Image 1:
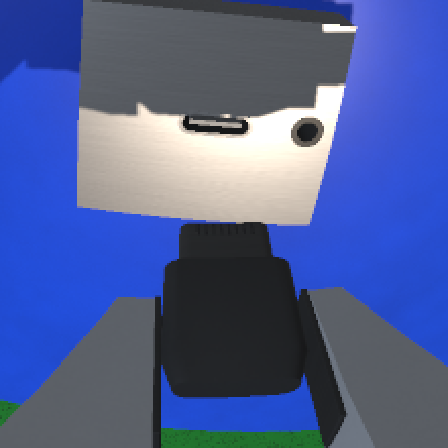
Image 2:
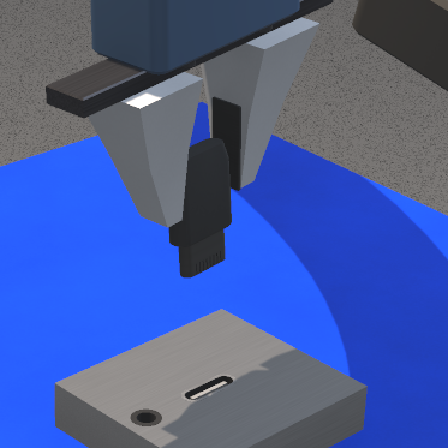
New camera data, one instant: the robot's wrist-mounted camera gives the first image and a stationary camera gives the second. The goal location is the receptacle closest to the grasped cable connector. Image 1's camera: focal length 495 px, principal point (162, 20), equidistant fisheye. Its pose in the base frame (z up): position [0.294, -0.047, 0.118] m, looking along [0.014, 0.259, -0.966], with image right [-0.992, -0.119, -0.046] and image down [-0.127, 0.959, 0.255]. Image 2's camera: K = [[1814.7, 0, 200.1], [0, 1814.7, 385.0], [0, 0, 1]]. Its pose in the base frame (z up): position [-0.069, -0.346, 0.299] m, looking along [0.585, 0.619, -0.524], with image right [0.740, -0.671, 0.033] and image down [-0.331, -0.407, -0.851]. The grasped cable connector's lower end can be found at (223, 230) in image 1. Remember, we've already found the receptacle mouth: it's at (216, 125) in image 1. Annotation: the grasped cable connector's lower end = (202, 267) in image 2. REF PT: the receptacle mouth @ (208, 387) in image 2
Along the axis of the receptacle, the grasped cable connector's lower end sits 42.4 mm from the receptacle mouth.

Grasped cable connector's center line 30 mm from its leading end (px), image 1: (233, 344)
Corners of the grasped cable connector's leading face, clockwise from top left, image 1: (180, 222), (267, 220), (265, 236), (180, 237)
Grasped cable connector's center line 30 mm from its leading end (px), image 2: (198, 178)
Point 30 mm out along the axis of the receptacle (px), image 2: (212, 307)
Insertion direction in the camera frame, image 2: [-0.03, 0.85, 0.52]
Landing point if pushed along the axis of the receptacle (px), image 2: (198, 382)
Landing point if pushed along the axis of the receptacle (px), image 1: (214, 139)
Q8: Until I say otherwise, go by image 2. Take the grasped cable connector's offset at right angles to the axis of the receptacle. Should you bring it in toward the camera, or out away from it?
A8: In toward the camera
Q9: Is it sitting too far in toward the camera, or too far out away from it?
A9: Too far out away from it
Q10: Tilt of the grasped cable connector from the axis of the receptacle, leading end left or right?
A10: Right
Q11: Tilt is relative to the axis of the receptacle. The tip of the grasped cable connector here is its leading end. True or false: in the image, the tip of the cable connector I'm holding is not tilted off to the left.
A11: True
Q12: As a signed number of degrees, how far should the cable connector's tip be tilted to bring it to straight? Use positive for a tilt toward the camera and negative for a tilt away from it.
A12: -3°
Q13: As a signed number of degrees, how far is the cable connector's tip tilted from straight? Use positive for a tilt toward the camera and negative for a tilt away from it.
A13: +3°
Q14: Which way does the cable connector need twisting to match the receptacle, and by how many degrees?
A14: Clockwise, 5°
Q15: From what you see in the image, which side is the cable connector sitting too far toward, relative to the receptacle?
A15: The left
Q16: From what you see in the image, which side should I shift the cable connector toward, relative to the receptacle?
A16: The right
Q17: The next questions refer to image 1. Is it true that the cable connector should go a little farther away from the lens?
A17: No
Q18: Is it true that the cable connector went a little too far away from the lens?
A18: Yes
